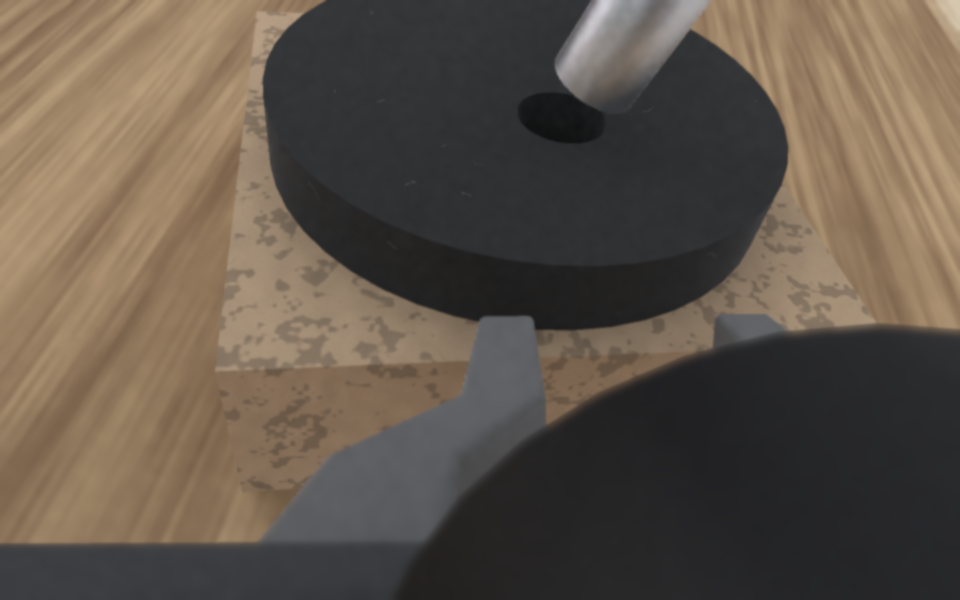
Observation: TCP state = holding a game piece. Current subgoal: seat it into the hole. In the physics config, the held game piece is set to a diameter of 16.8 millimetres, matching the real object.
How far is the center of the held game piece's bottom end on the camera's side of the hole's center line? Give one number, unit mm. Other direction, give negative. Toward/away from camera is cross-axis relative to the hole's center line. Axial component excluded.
4
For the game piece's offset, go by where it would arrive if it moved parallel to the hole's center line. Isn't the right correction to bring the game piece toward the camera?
No
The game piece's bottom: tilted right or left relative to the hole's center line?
left
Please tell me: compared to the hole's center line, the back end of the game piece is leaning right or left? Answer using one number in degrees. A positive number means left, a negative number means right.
-19
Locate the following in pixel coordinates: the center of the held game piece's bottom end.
x=592, y=83
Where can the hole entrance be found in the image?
x=561, y=116
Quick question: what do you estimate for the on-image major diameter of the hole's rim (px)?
91 px
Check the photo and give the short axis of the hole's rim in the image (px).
49 px
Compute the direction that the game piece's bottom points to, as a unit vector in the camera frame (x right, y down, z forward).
[-0.42, 0.56, 0.71]
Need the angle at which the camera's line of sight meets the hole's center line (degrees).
59 degrees
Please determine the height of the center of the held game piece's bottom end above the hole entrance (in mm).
11 mm
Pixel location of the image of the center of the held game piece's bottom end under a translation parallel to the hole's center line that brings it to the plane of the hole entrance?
x=580, y=131
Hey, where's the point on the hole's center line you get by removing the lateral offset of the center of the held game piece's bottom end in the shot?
x=572, y=68
